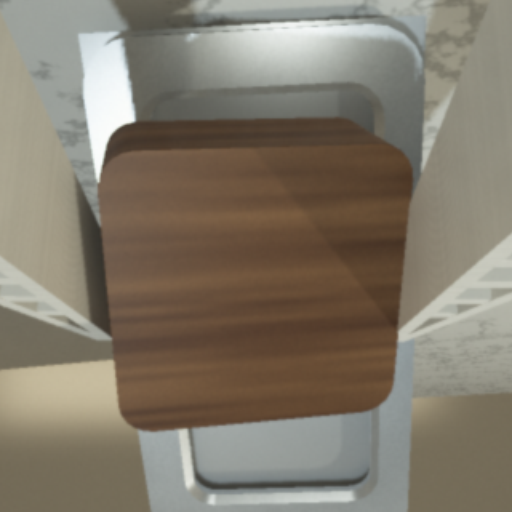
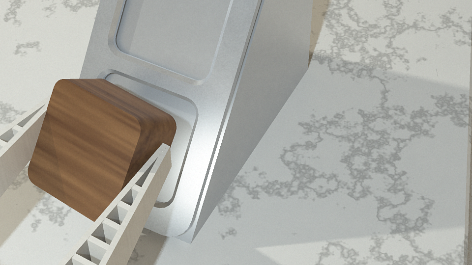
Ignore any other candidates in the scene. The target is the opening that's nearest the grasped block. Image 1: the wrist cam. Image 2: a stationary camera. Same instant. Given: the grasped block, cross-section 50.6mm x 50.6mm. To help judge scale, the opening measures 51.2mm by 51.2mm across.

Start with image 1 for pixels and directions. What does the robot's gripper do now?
Swing the grasped block's rear end 11.0° to the left and 2.2° away from the viewer, pivoting on its leading end. Twist it 3.5° anticlockwise, as seen from its rear end. Shift the grasped block 4.4 mm to the right and 1.0 mm toward the viewer. Then push it straight in.
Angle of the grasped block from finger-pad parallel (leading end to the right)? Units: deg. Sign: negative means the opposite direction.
-9.6
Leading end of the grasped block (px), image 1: [240, 245]
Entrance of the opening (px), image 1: [265, 207]
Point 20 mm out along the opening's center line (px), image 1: [263, 236]
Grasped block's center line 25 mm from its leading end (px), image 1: [259, 294]
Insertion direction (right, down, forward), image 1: [0.02, -0.42, 0.91]
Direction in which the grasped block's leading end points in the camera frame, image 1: [-0.17, -0.41, 0.90]
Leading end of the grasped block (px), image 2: [119, 148]
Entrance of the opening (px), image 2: [135, 138]
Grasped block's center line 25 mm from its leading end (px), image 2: [84, 151]
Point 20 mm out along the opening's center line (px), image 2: [115, 143]
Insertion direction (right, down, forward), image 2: [0.36, -0.11, 0.93]
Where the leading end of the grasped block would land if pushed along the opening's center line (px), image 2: [143, 141]
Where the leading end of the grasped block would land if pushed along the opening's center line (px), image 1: [246, 209]
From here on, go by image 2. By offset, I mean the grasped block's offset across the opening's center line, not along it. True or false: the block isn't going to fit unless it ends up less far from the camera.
False
